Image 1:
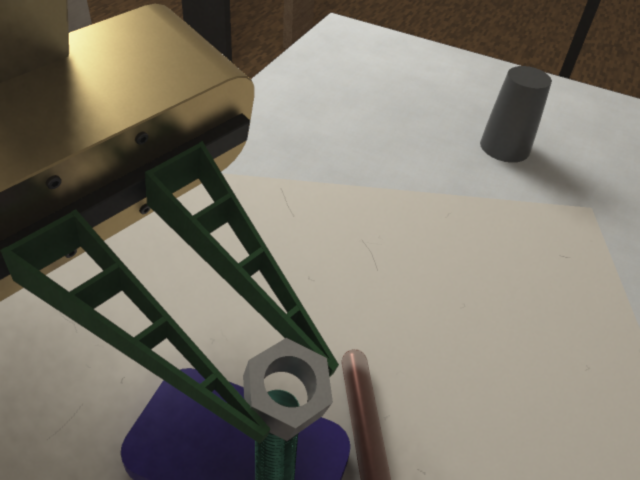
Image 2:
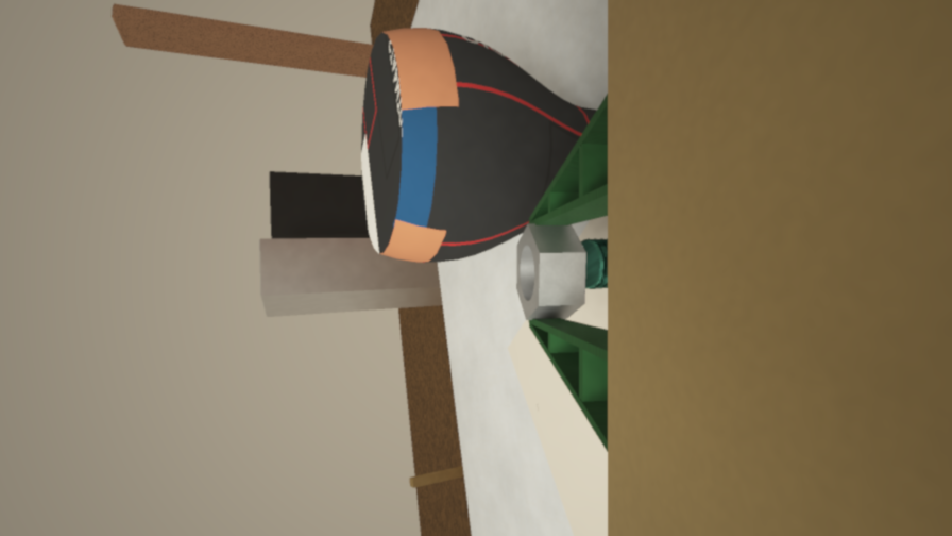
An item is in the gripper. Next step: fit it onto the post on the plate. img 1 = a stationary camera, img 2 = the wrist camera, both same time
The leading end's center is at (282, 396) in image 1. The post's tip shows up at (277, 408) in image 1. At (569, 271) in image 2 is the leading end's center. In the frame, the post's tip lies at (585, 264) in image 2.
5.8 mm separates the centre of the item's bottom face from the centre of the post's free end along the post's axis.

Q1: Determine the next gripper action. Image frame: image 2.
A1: Tilt the item's tail end 14° closer to the camera, pivoting on its leading end. Shift the item 2.1 mm up in the image. Then slide it straight on.
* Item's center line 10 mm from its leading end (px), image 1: (288, 385)
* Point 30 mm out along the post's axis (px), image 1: (279, 358)
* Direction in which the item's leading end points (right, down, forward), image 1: [-0.24, 0.56, 0.80]
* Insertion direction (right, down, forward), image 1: [-0.07, 0.71, 0.70]
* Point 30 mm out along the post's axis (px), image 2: (498, 267)
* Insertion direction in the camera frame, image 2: [0.92, -0.04, 0.39]
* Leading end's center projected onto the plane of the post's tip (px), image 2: (585, 271)
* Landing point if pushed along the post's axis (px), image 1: (282, 405)
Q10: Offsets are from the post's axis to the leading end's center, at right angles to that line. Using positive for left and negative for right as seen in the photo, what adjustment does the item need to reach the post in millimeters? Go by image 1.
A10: +1.5 mm
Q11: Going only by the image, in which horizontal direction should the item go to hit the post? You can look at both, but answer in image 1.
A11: Leftward
